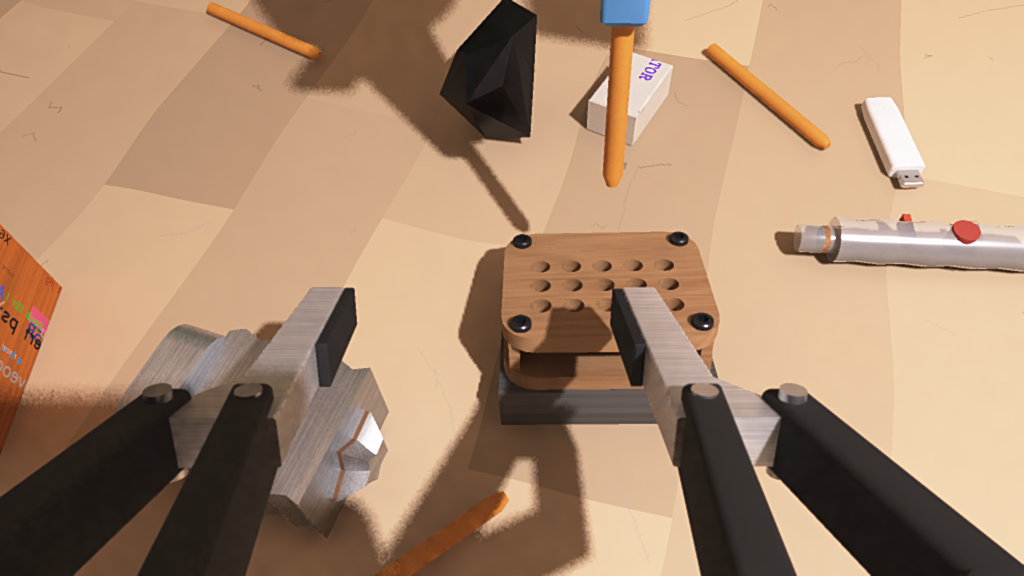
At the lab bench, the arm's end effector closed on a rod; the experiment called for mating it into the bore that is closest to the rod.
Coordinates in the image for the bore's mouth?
[602, 265]
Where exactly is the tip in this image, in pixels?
[611, 184]
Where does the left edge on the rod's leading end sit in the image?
[606, 184]
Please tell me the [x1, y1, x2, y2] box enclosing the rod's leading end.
[606, 182, 617, 187]
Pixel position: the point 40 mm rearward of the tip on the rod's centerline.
[622, 40]
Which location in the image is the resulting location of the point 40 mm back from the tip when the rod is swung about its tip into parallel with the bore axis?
[620, 40]
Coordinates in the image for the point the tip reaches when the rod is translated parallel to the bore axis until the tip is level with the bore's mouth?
[607, 269]
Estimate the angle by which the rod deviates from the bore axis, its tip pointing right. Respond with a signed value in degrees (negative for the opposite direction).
-0.7
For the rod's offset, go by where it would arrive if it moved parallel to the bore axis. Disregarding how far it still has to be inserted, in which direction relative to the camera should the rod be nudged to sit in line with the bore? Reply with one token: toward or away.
away
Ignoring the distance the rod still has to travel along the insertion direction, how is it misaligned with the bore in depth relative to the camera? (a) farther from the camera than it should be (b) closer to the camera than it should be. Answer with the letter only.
b
